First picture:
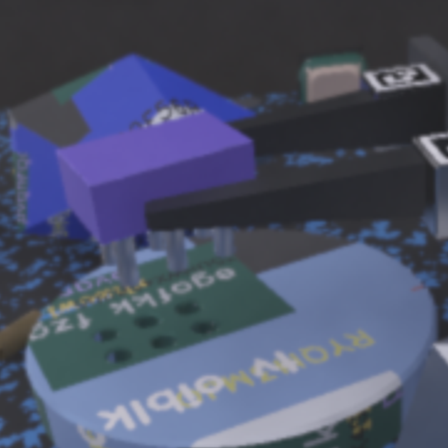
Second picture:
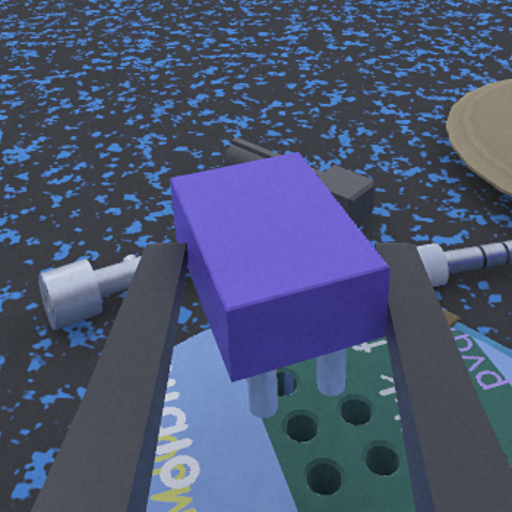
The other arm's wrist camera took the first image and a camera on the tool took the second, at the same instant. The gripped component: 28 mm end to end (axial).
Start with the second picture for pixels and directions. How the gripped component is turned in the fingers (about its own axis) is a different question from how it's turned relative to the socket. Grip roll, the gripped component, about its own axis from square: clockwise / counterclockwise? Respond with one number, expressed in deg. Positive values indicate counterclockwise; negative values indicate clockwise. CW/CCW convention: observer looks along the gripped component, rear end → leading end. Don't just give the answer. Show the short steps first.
Across its leading end, its midline runs from [233, 357] to [313, 333]
Square in the fingers, that would run from [231, 346] to [316, 344]
So it's rolled about 20° counterclockwise
Answer: 20

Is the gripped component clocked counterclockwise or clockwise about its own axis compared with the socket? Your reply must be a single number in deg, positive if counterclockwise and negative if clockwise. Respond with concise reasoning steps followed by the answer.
Across its leading end, its midline runs from [233, 357] to [313, 333]
Matched to the socket, that would run from [232, 356] to [313, 334]
So it's rolled about 1° counterclockwise
Answer: 1

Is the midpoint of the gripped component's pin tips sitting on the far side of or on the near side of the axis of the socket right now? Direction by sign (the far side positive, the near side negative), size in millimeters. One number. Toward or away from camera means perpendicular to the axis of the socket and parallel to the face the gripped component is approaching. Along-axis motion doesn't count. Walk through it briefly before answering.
The second picture: leading end at [273, 345], socket at [329, 417]
The first picture: leading end at [168, 256], socket at [155, 329]
Let g be the gap along the axis, d the offset away from the second picture's camera, and s the offset to the right in the second picture
s ≈ -10.8 mm
In the second picture it looks 11.1 mm out along the axis: 0.66 g + 0.75 d + 0.04 s = 11.1
In the first picture it looks 6.1 mm across the axis (right is positive): -0.99 d + 0.11 s = 6.1
Solving: g = 25.8 mm, d = -7.4 mm
Answer: -7.4

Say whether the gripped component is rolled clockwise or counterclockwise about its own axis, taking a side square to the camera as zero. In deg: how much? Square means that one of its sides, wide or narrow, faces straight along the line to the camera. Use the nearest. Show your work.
Across its leading end, its midline runs from [233, 357] to [313, 333]
Square to the camera, that would run from [231, 347] to [316, 343]
So it's rolled about 18° counterclockwise
Answer: counterclockwise, 18°

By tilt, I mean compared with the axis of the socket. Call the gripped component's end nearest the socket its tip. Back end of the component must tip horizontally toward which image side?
Right
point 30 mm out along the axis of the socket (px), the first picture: [136, 225]
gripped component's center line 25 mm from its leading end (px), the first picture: [153, 156]
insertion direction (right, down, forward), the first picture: [0.13, 0.82, 0.55]
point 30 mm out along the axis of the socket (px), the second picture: [333, 300]
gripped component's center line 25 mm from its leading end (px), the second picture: [269, 230]
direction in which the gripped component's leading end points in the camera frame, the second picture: [0.03, 0.91, 0.42]
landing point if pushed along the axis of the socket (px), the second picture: [274, 446]
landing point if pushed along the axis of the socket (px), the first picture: [183, 348]
